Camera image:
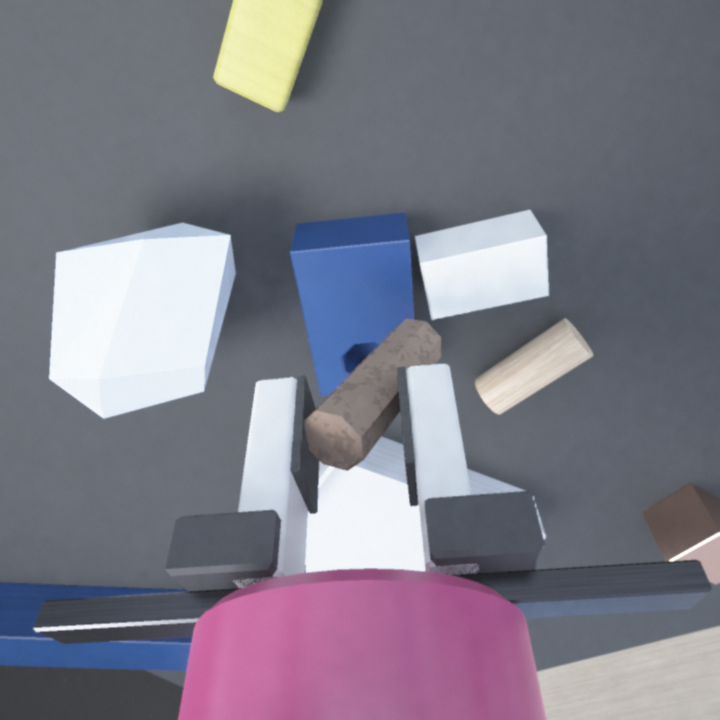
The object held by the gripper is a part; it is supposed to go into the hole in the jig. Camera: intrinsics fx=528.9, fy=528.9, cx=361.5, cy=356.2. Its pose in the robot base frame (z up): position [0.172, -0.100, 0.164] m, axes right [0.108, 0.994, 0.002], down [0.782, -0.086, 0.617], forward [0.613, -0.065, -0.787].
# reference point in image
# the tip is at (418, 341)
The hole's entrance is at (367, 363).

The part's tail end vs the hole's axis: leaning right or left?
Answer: left

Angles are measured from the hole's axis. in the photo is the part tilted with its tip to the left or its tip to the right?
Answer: right

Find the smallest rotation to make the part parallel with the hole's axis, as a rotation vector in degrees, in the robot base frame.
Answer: [-26, 10, 0]

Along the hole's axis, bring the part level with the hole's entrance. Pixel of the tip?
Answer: (413, 306)

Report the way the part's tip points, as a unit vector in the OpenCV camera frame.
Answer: [0.45, -0.45, 0.77]

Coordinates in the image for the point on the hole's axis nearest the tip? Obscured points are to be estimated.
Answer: (367, 400)

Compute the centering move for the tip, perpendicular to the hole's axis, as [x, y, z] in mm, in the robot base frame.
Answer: [23.8, -18.7, 0.0]

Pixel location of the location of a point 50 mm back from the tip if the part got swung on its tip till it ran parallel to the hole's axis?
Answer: (435, 462)

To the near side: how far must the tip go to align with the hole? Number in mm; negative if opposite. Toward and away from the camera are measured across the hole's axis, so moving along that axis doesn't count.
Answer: -24.1

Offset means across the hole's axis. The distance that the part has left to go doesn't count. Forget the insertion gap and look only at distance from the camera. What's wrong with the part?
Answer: Too close to the camera.

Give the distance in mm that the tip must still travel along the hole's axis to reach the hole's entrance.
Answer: 20.8 mm

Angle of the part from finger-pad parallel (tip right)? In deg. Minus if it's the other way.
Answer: 26

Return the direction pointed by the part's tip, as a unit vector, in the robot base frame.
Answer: [0.16, 0.44, -0.88]

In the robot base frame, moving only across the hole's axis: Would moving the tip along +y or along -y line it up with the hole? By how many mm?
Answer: -y, 18.7 mm

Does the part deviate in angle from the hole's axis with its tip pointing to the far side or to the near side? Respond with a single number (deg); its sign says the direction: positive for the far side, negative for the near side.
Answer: 10

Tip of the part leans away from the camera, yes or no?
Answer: Yes

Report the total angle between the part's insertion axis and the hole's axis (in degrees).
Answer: 28°
